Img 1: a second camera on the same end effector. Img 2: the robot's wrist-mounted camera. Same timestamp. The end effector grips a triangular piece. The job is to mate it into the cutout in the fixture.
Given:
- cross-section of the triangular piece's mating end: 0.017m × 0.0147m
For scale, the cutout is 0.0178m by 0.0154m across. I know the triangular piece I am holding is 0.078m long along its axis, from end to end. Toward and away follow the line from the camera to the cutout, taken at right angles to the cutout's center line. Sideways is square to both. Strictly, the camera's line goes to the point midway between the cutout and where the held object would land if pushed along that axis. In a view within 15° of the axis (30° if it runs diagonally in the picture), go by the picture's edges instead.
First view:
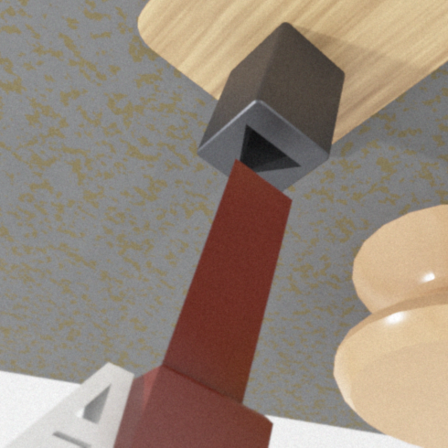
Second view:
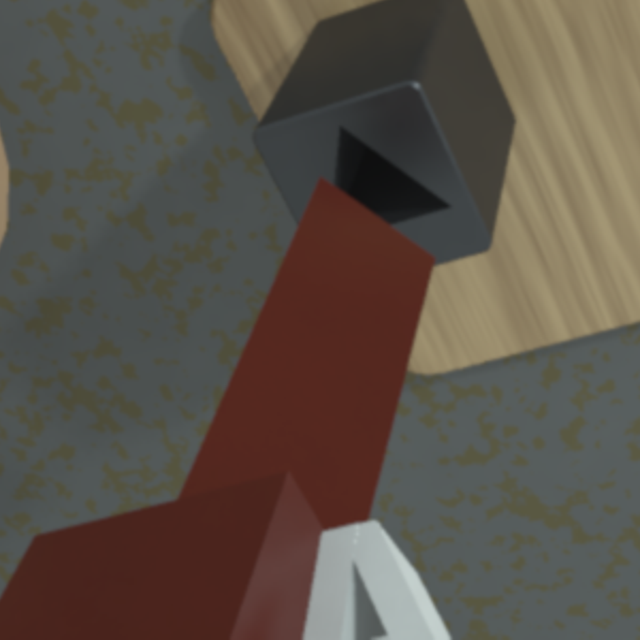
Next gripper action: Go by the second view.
It's lined up and straight, so guide it straight in.
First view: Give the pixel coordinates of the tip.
[251, 189]
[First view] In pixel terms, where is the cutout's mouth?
[261, 155]
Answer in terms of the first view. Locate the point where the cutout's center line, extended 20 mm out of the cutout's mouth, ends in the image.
[243, 215]
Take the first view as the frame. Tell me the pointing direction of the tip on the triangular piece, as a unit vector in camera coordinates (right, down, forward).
[0.12, -0.71, 0.69]
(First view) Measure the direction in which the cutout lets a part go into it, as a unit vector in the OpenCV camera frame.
[0.12, -0.71, 0.69]
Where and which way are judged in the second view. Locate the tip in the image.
[354, 243]
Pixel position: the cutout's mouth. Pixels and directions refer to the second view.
[373, 192]
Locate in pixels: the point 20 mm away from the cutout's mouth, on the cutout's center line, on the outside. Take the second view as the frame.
[340, 282]
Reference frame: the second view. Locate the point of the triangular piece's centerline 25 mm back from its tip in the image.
[307, 375]
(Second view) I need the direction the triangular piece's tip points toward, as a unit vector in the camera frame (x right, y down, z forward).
[0.06, -0.47, 0.88]
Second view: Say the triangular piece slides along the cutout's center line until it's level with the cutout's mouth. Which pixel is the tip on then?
[373, 193]
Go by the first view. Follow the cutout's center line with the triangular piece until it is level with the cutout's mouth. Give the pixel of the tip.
[262, 155]
